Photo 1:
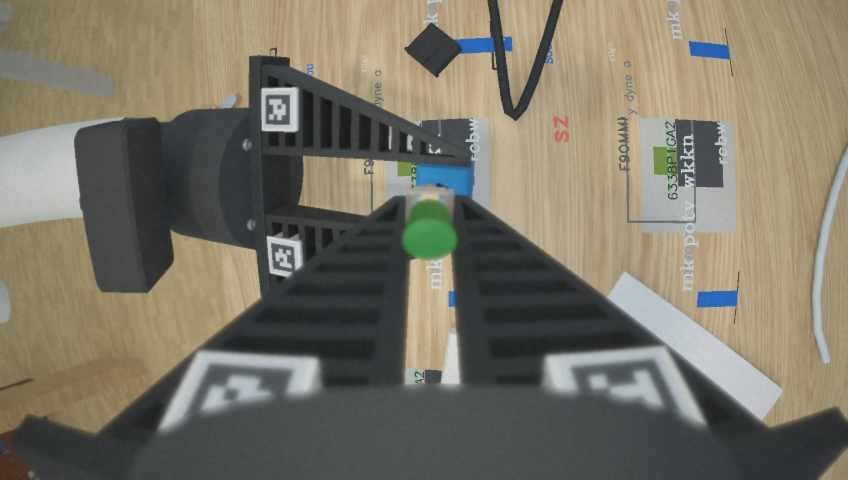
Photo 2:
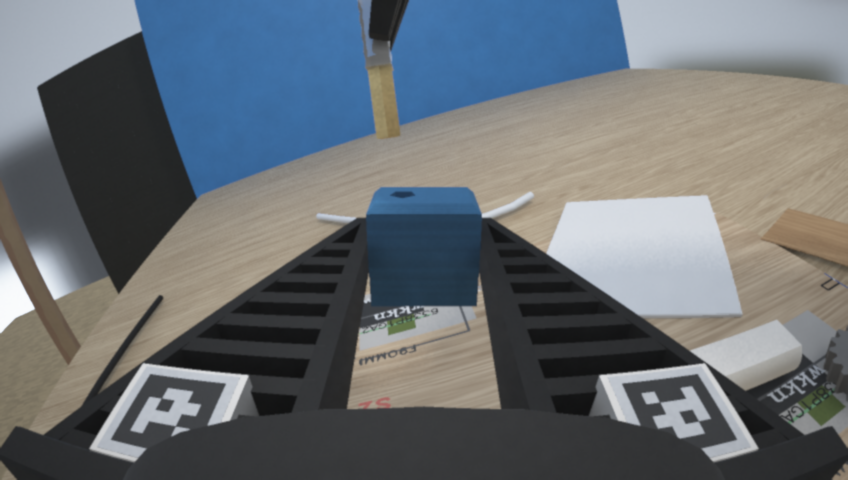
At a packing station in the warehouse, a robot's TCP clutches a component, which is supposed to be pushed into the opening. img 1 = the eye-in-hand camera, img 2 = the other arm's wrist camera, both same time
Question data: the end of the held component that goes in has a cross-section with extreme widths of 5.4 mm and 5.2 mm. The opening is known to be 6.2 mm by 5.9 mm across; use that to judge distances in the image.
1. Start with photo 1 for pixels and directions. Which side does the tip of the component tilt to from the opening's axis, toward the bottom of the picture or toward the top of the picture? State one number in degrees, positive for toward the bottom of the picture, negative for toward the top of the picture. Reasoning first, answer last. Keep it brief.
Tip at (429, 191)
50 mm back along its center line: (429, 216)
If it were straight, that would be at (380, 244)
The difference has a component of 28.6 px toward the top of the picture
At about 4.73 px/mm, that's 28.6 / 4.73 = 6.0 mm
Its tail end leans asin(6.0 / 50) = 7° that way, so its tip points toward the bottom of the picture
Answer: 7

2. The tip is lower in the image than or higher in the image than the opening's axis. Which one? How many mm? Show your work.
Tip at (429, 191), opening at (440, 191)
Gap along the axis ≈ 13.8 mm
Pushed straight in, it lands at (437, 183)
Its miss has a component of 8.5 px toward the top of the picture
Scale that way ≈ 2.87 px/mm
Offset = 8.5 / 2.87 = 3.0 mm
Answer: Higher, 3.0 mm

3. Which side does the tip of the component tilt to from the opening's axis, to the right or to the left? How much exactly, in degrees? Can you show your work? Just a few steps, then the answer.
Tip at (429, 191)
50 mm back along its center line: (429, 216)
If it were straight, that would be at (380, 244)
The difference has a component of 48.2 px to the right
At about 4.81 px/mm, that's 48.2 / 4.81 = 10.0 mm
Its tail end leans asin(10.0 / 50) = 12° that way, so its tip points to the left
Answer: Left, 12°

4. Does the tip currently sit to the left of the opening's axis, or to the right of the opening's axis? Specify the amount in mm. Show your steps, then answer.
Tip at (429, 191), opening at (440, 191)
Gap along the axis ≈ 13.8 mm
Pushed straight in, it lands at (437, 183)
Its miss has a component of 2.6 px to the left
Scale that way ≈ 2.89 px/mm
Offset = 2.6 / 2.89 = 0.9 mm
Answer: Left, 0.9 mm
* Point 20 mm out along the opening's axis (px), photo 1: (428, 206)
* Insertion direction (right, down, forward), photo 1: [0.21, -0.32, 0.92]
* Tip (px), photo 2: (389, 137)
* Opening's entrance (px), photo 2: (402, 194)
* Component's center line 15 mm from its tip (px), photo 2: (380, 73)
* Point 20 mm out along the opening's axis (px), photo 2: (401, 109)
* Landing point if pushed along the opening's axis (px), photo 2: (390, 195)
